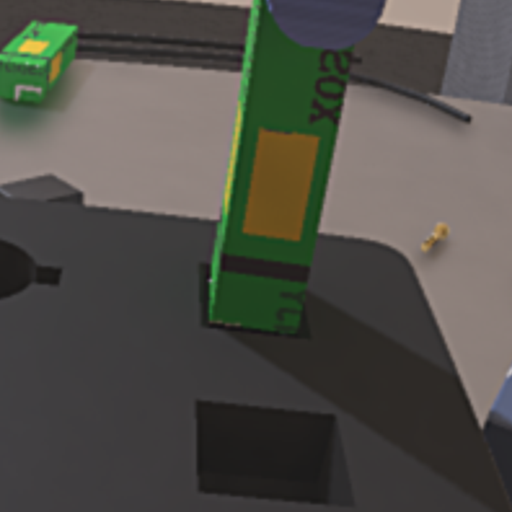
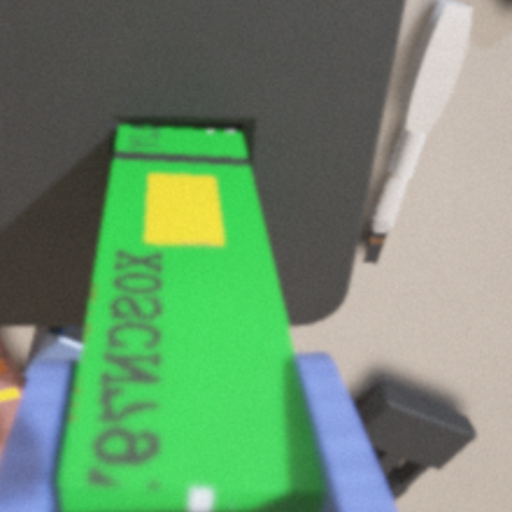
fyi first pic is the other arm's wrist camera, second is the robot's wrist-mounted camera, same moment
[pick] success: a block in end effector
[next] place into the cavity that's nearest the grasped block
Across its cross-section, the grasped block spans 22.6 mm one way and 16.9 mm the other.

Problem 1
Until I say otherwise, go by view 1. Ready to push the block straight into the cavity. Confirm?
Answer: No. Roll the block 3° anticlockwise, as seen from its back end. Move the block 0.7 mm further from the camera. Then slide it straight in.

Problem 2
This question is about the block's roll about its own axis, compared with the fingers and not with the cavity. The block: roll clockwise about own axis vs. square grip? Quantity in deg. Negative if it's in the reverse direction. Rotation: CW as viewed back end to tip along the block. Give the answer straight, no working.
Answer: 5
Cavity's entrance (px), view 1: [252, 298]
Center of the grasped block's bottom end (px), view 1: [252, 299]
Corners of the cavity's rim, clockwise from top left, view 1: [207, 267], [289, 277], [300, 333], [211, 323]
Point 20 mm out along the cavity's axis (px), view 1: [268, 208]
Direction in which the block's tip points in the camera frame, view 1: [-0.08, 0.85, 0.51]
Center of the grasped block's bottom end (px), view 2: [177, 170]
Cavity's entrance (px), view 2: [181, 170]
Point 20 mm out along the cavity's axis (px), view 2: [183, 223]
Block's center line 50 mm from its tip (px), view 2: [182, 343]
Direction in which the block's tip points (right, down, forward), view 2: [-0.02, -0.55, 0.83]
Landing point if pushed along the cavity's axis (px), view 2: [177, 169]
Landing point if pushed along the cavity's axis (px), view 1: [252, 300]
